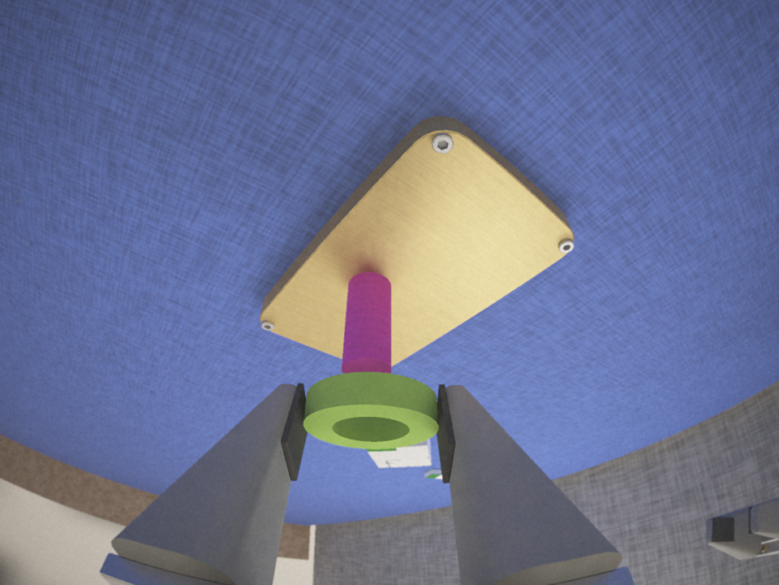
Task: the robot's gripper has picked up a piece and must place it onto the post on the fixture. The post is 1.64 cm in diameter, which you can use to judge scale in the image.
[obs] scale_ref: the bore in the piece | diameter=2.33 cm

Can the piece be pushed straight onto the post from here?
Yes. It's lined up and straight, so guide it straight on.
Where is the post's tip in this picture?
(366,370)
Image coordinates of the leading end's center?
(371,401)
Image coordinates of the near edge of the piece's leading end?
(372,371)
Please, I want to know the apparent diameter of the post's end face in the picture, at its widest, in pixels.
50 px
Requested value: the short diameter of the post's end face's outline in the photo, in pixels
23 px
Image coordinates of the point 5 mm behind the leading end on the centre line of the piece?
(371,416)
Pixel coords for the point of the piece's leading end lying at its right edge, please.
(436,402)
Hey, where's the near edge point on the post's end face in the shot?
(366,358)
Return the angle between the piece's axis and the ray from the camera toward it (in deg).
67°
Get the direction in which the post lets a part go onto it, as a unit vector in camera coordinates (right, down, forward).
[0.00, -0.78, 0.63]
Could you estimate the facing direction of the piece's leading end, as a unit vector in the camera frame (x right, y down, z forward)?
[0.00, -0.78, 0.63]
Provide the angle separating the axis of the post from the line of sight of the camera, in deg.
62°
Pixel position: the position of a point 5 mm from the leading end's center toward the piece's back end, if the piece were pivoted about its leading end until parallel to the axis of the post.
(371,416)
